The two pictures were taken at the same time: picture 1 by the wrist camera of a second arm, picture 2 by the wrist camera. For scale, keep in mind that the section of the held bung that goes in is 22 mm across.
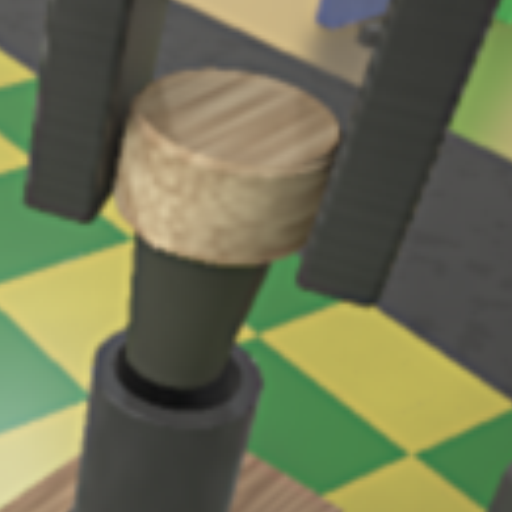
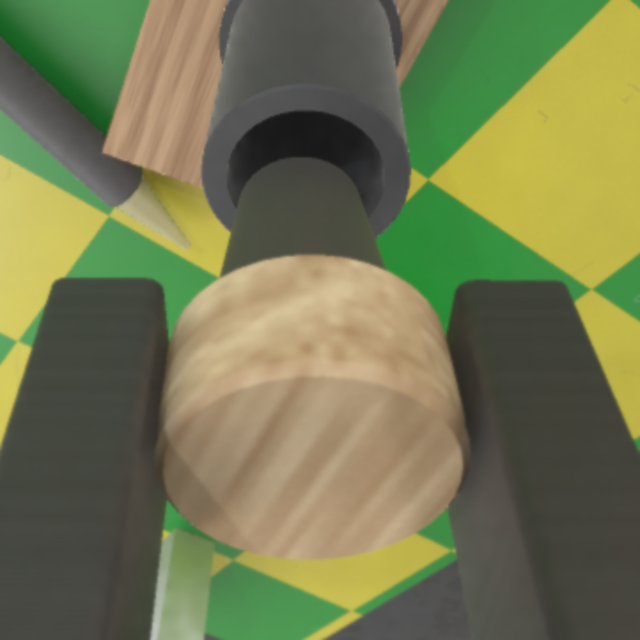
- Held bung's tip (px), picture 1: x=174, y=355
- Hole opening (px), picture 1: x=177, y=370
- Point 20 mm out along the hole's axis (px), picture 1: x=196, y=275
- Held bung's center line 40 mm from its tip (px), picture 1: x=229, y=146
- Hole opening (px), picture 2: x=305, y=180
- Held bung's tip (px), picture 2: x=299, y=209
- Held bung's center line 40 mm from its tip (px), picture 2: x=310, y=436
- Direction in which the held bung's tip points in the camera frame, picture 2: [0.01, -0.63, 0.78]
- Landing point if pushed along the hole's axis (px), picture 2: x=300, y=191
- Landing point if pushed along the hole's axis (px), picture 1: x=170, y=375
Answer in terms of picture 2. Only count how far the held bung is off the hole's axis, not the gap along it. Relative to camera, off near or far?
Far
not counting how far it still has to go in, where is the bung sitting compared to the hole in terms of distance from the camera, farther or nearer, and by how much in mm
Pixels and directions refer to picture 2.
farther, 1.9 mm
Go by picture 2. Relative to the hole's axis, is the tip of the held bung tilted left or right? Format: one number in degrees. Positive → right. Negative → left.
-3
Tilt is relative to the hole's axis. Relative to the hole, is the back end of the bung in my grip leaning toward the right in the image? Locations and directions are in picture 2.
Yes
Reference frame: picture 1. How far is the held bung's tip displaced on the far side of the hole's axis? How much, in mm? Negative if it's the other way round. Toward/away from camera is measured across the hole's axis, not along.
-1.7
